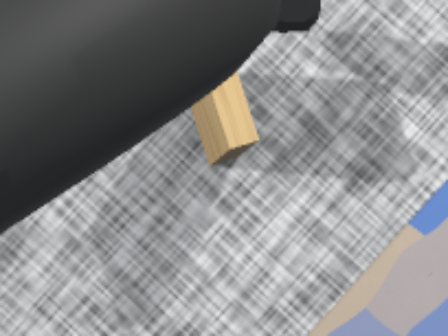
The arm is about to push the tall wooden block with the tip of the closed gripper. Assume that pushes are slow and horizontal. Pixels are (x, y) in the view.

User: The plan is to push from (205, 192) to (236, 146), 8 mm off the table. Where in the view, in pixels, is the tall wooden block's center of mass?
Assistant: (218, 108)

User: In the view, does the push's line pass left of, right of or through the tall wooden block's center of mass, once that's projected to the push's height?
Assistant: Right of it

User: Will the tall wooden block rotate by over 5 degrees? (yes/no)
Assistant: yes
